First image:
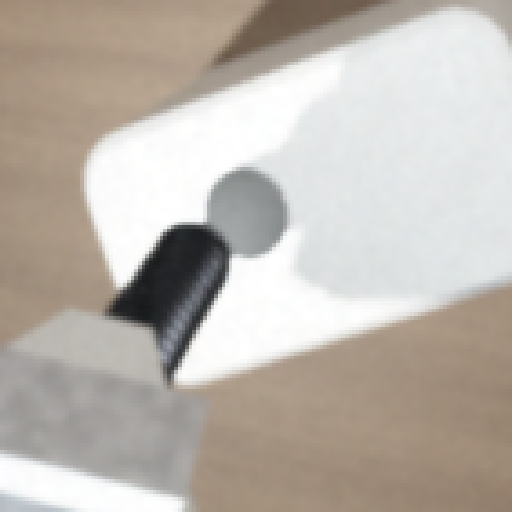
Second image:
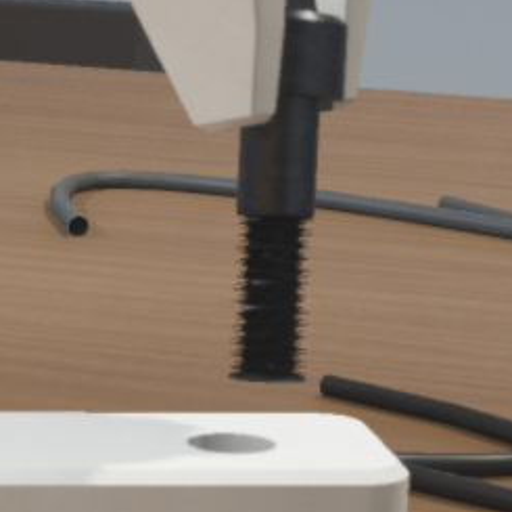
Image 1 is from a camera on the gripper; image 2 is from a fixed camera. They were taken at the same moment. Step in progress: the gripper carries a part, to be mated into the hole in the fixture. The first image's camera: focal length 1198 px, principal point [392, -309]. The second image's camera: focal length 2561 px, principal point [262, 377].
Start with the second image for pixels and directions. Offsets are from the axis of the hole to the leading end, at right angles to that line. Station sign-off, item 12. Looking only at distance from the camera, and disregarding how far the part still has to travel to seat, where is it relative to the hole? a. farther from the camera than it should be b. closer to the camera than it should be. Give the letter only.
a
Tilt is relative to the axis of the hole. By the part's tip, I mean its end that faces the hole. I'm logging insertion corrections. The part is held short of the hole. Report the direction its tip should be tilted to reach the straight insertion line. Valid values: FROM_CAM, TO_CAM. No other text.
FROM_CAM
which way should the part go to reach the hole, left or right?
left
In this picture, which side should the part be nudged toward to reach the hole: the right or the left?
It should be nudged toward the left.
